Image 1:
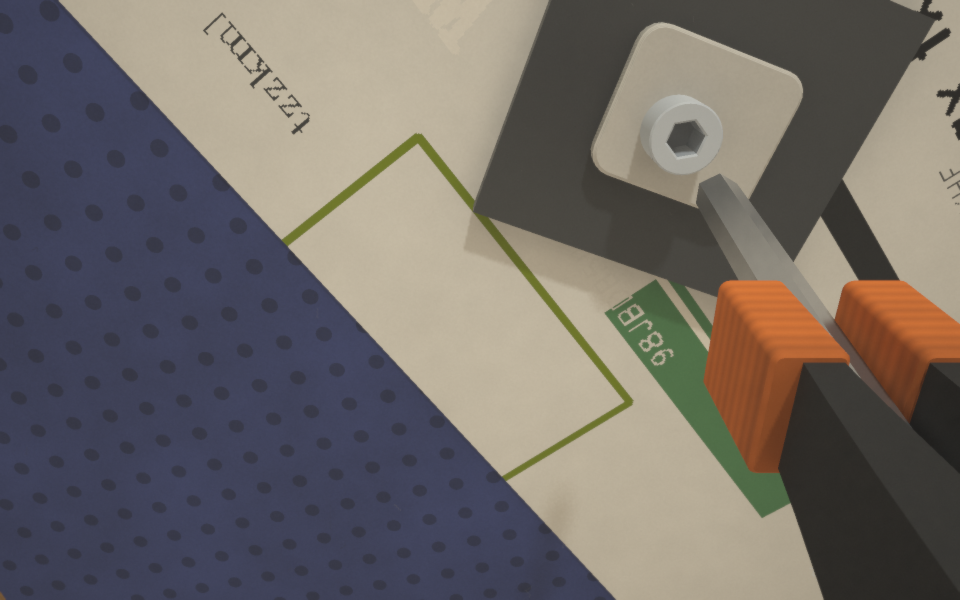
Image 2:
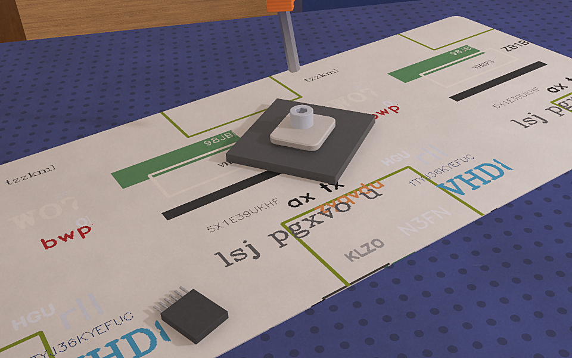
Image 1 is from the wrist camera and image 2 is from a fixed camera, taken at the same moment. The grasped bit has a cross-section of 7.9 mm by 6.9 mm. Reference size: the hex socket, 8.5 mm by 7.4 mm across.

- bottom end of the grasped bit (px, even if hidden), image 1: x=715, y=192
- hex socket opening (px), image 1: x=686, y=139
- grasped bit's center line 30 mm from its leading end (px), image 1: x=766, y=273
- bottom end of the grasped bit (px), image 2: x=294, y=70
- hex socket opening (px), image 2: x=301, y=110
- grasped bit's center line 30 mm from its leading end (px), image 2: x=286, y=27
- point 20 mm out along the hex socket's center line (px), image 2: x=300, y=84
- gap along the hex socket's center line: 29.2 mm
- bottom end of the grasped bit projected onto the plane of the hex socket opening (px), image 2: x=296, y=109
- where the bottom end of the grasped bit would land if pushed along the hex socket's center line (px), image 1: x=676, y=156
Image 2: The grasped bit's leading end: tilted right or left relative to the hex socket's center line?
right
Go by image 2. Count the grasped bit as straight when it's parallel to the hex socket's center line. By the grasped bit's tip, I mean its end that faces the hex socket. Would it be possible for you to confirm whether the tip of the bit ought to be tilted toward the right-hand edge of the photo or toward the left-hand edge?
It ought to be tilted toward the left-hand edge.
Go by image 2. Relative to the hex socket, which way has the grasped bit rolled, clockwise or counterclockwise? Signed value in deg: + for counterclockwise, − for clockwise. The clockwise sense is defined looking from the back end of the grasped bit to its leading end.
20
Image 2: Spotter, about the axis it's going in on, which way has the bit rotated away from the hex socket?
Counterclockwise
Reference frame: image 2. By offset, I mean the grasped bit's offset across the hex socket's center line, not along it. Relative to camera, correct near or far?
Near
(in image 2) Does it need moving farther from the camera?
No.
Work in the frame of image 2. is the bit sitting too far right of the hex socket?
no
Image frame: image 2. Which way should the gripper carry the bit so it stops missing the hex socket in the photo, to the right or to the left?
It should carry it to the right.
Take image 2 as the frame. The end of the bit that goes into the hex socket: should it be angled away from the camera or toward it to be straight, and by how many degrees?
Away from the camera, 2°
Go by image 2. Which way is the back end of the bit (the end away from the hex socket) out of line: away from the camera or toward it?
Away from the camera
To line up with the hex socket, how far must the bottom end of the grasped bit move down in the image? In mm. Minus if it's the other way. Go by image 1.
-3.8
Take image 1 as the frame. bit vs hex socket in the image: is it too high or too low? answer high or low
low
